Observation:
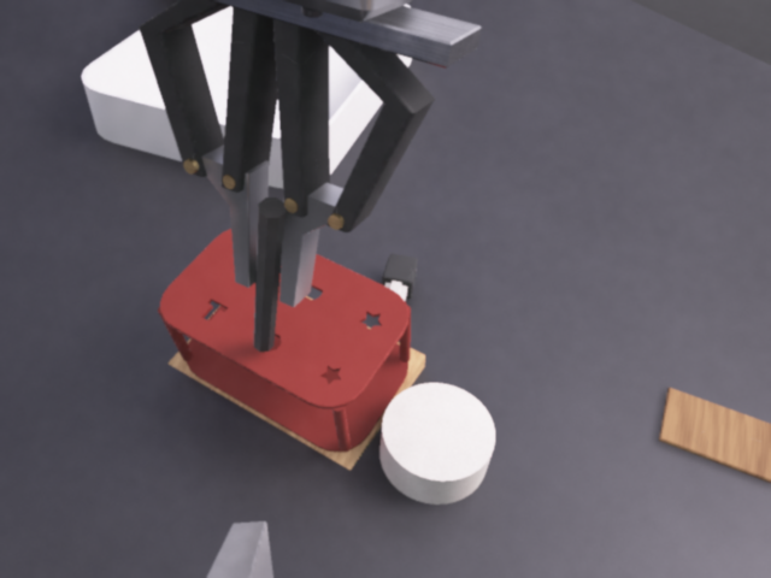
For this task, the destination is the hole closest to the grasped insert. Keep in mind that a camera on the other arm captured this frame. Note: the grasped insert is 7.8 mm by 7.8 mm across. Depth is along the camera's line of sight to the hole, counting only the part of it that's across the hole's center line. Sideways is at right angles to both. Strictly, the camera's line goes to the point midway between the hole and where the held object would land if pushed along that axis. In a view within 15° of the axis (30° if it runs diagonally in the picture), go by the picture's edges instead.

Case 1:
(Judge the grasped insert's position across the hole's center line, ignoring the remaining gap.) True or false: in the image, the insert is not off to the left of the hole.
False
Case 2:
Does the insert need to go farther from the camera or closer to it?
Farther from the camera, by 2.3 mm.
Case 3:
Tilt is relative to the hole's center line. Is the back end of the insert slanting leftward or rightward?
It slants rightward.
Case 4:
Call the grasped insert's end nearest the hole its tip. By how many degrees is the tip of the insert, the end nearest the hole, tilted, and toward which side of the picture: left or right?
10° to the left
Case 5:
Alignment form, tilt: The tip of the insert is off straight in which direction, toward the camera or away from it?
The tip is off straight by 7° away from the camera.
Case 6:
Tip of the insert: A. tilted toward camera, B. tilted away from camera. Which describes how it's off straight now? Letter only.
B
